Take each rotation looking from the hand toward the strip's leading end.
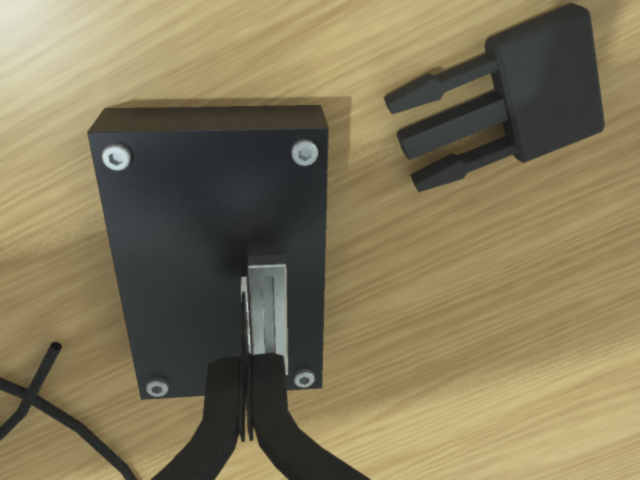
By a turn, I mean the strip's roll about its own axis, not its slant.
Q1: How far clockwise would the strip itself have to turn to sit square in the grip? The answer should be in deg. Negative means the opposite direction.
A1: -4.3
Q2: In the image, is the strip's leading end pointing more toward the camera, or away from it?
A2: away
